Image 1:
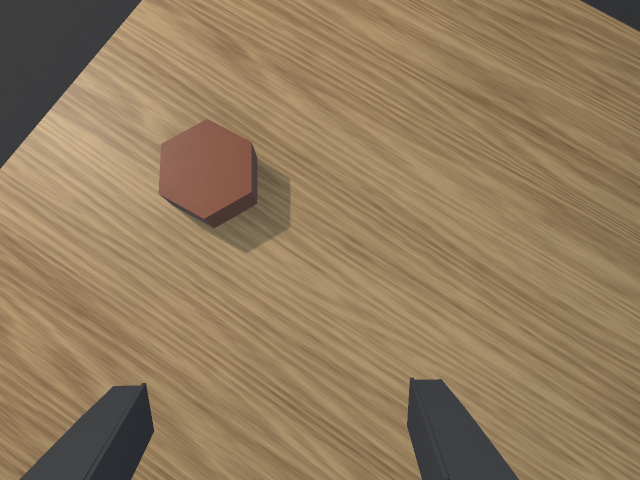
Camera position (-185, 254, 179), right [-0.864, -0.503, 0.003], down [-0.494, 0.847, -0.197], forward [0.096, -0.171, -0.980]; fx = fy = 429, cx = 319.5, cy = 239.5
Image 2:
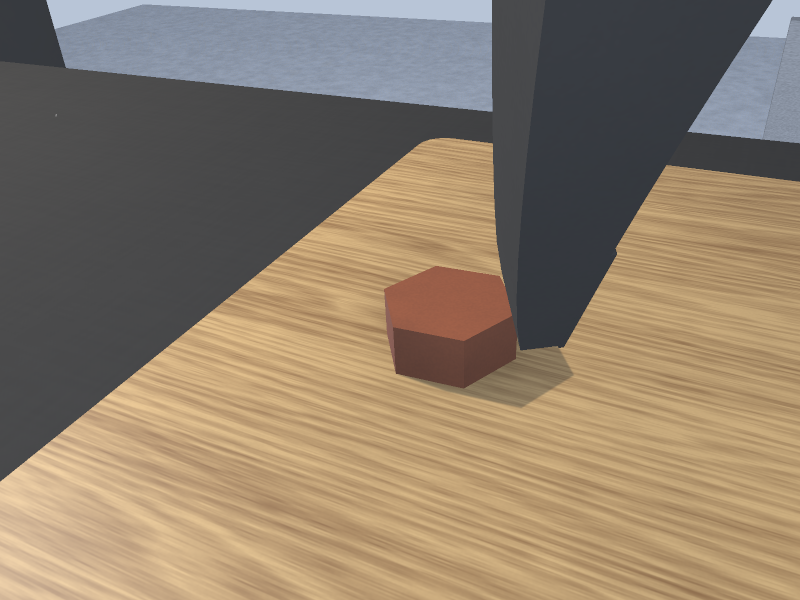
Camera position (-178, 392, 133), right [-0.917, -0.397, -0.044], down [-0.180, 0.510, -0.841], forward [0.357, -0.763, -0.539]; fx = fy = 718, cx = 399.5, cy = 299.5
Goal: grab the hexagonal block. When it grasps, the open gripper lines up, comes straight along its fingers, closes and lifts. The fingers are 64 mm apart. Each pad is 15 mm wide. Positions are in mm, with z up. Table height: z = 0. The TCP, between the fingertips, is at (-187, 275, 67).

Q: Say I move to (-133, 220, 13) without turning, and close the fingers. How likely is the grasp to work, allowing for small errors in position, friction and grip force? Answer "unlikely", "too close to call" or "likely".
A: unlikely

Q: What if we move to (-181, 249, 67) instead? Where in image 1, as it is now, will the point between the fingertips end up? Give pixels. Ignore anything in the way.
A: (315, 301)

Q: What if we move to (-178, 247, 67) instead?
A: (307, 290)

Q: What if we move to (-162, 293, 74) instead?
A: (143, 421)

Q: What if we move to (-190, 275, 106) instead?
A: (277, 460)

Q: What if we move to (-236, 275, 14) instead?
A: (410, 451)

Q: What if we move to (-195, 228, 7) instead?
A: (371, 281)
